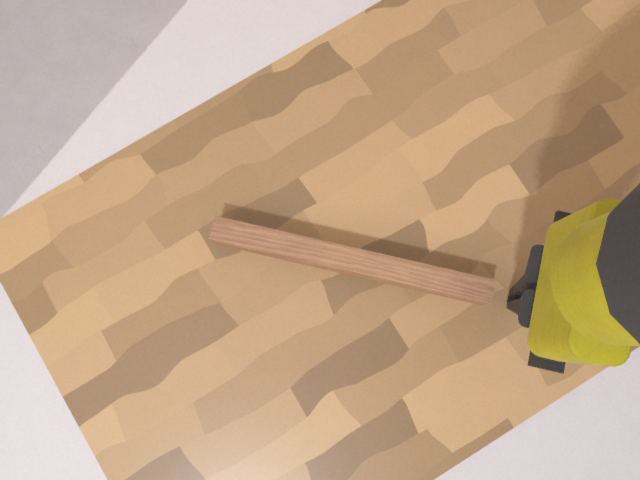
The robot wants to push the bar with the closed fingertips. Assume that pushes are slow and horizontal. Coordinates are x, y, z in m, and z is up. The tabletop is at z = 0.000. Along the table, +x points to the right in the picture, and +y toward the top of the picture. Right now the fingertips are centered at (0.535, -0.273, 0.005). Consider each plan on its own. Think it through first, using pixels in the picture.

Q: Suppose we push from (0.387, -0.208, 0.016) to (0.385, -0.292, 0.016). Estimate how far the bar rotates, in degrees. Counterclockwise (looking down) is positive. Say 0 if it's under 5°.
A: Center of mass: (351, 261)
Path: (299, 205) to (296, 327)
Looking along the push, its line passes 0.036 m right of the center of mass.
Pushing on the right turns it counterclockwise.
Answer: 38

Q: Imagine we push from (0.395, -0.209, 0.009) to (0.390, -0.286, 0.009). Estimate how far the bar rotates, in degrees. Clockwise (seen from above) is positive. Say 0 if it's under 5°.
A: Center of mass: (351, 261)
Path: (310, 208) to (303, 318)
Looking along the push, its line passes 0.030 m right of the center of mass.
Pushing on the right turns it counterclockwise.
Answer: -36

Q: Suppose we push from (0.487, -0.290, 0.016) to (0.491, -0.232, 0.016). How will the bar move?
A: Center of mass: (351, 261)
Path: (446, 324) to (450, 239)
Looking along the push, its line passes 0.067 m right of the center of mass.
Pushing on the right turns it counterclockwise.
Answer: It slides, and turns counterclockwise by about 25° (seen from above).

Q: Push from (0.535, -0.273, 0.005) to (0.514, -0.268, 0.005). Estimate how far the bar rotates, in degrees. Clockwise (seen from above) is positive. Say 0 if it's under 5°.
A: Center of mass: (351, 261)
Path: (512, 299) to (481, 292)
The line of the push goes through the center of mass.
That leaves almost no lever to turn it.
Answer: 0

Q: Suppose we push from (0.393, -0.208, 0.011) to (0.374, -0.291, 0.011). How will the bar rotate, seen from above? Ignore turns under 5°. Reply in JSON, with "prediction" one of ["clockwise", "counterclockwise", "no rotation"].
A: Center of mass: (351, 261)
Path: (308, 205) to (280, 326)
Looking along the push, its line passes 0.037 m right of the center of mass.
Pushing on the right turns it counterclockwise.
Answer: {"prediction": "counterclockwise"}
